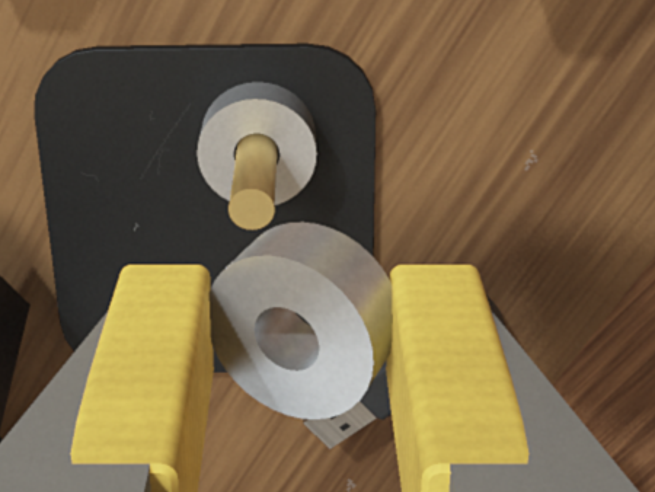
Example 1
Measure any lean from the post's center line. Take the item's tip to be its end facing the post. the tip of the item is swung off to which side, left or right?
right
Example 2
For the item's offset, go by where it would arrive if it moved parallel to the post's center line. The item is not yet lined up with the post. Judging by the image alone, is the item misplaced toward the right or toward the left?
Toward the right
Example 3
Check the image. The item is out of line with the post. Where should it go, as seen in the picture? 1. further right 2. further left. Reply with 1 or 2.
2
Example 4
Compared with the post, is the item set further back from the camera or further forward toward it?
Further forward
